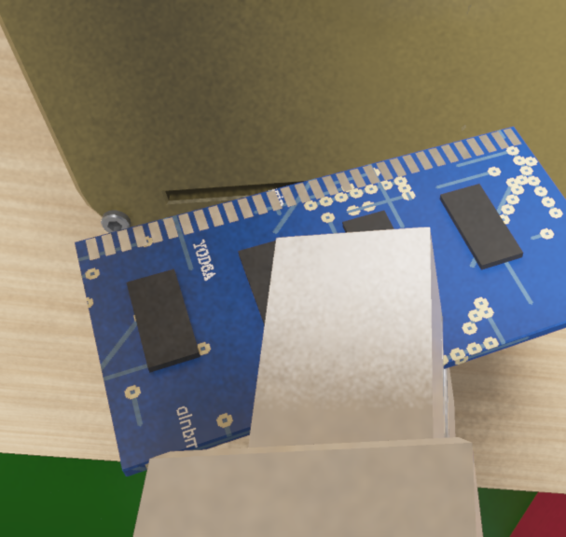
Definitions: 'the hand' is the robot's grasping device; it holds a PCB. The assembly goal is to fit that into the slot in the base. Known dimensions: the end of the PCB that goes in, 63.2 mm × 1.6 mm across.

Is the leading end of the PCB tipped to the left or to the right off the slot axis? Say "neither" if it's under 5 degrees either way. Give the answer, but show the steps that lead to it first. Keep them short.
Leading end at (309, 183)
10 mm back along its center line: (332, 233)
If it were straight, that would be at (305, 233)
The difference has a component of 26.7 px to the right
At about 7.64 px/mm, that's 26.7 / 7.64 = 3.5 mm
Its rear end leans asin(3.5 / 10) = 20° that way, so its leading end points to the left
Answer: left
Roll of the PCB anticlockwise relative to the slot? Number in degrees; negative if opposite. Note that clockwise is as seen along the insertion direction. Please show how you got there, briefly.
Across its leading end, its midline runs from (84, 242) to (505, 131)
Matched to the slot, that would run from (89, 253) to (506, 120)
So it's rolled about 4° clockwise
Answer: -4
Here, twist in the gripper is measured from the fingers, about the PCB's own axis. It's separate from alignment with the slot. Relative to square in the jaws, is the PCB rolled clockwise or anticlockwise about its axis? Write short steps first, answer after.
Across its leading end, its midline runs from (84, 242) to (505, 131)
Square in the fingers, that would run from (94, 260) to (507, 111)
So it's rolled about 7° clockwise
Answer: clockwise
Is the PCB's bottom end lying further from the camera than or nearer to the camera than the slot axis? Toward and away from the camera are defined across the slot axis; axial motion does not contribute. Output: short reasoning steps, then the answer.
Leading end at (309, 183), slot at (341, 185)
Gap along the axis ≈ 26.8 mm
Pushed straight in, it lands at (316, 73)
Its miss has a component of 109.1 px nearer to the camera
Scale that way ≈ 4.69 px/mm
Offset = 109.1 / 4.69 = 23.3 mm
Answer: nearer
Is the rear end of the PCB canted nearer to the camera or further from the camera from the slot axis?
further
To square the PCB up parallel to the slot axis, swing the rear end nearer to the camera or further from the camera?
nearer
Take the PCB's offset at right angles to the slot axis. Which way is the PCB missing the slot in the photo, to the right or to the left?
It's missing it to the left.
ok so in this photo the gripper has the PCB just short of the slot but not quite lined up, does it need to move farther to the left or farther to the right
farther to the right
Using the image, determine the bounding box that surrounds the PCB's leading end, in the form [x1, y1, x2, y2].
[82, 127, 506, 246]
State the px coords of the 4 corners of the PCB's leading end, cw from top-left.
(82, 238), (506, 127), (505, 135), (86, 246)
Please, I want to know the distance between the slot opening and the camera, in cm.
15.5 cm
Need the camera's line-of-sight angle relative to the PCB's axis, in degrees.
47
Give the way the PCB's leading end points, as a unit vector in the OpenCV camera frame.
[-0.38, -0.73, 0.57]
